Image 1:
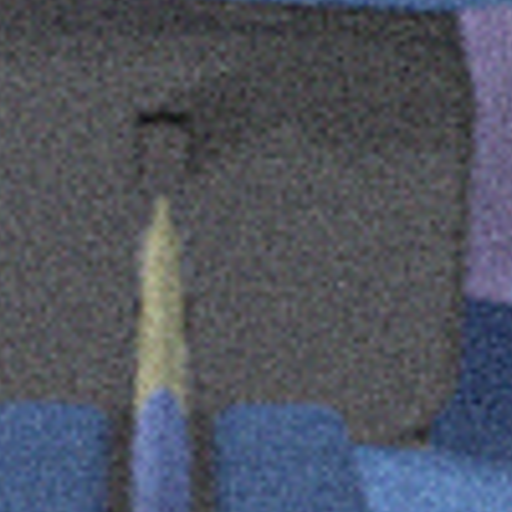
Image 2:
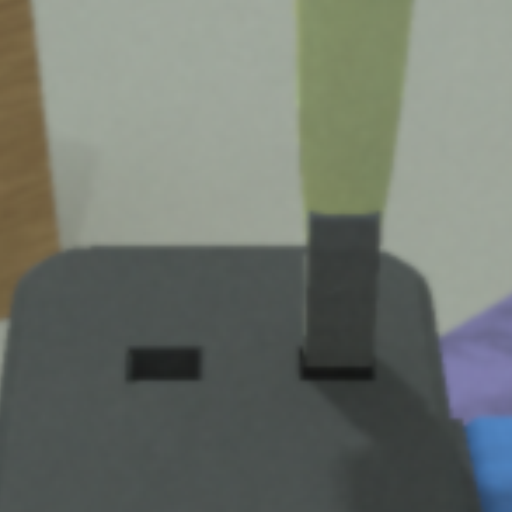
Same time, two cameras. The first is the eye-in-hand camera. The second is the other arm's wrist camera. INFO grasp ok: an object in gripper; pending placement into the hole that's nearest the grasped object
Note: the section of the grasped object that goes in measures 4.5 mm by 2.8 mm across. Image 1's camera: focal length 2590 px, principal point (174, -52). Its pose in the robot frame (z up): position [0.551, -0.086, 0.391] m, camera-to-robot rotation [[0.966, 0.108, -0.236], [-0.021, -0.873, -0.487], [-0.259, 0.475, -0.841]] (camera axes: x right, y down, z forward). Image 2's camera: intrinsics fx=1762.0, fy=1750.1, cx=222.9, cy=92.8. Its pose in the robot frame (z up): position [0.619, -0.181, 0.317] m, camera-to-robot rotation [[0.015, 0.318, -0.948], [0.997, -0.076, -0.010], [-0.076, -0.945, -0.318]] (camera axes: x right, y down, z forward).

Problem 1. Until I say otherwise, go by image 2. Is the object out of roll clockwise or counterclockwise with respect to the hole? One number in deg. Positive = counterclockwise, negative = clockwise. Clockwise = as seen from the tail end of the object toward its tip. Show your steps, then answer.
Across its tip, its midline runs from (303, 353) to (371, 353)
Matched to the hole, that would run from (303, 353) to (371, 353)
So it's rolled about 0°
Answer: 0
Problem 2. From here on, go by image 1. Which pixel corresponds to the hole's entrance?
(163, 147)
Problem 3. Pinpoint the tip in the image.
(163, 154)
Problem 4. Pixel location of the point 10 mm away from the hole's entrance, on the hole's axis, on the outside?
(162, 231)
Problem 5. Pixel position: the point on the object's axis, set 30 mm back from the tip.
(161, 443)
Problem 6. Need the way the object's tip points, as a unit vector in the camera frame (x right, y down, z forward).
[0.00, -0.42, 0.91]
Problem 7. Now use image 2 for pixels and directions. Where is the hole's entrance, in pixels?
(336, 362)
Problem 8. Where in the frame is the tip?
(337, 353)
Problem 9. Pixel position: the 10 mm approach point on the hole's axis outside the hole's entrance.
(342, 246)
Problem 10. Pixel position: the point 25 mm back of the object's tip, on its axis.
(352, 34)
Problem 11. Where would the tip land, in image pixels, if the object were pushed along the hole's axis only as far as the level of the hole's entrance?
(336, 362)
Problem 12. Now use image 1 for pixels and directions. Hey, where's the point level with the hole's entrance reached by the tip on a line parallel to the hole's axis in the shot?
(163, 147)
